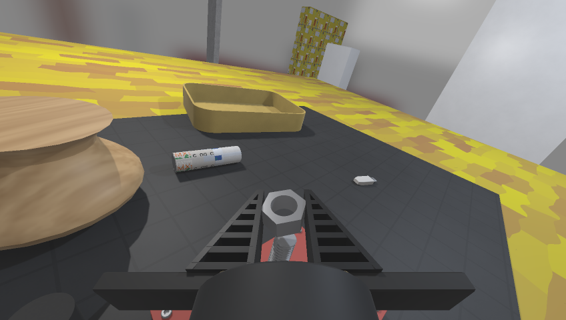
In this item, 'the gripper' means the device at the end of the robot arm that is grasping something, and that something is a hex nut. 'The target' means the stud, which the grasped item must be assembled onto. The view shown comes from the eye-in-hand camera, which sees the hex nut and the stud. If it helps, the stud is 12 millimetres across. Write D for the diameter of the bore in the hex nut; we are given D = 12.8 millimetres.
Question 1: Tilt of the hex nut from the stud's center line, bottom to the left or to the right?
Right

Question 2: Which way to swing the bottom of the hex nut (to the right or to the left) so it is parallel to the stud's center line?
Left

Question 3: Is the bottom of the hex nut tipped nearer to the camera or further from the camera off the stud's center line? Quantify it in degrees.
Further, 10°

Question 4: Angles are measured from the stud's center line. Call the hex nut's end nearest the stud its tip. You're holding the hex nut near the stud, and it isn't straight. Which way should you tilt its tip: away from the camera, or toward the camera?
toward

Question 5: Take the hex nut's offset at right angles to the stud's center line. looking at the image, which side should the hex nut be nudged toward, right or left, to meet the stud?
right

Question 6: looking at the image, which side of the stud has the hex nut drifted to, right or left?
left

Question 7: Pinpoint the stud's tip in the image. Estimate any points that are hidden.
x=286, y=237

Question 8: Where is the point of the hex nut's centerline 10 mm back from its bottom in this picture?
x=284, y=205

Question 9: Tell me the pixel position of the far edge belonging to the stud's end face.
x=288, y=229

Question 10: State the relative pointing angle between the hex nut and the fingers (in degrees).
90°

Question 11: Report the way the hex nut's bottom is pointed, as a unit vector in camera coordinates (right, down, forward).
[0.00, 0.80, 0.60]

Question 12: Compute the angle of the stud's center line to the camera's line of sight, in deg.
41°

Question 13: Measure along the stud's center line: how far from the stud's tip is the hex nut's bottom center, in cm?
1.2 cm

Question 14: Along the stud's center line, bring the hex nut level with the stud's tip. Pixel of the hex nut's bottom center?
x=279, y=234
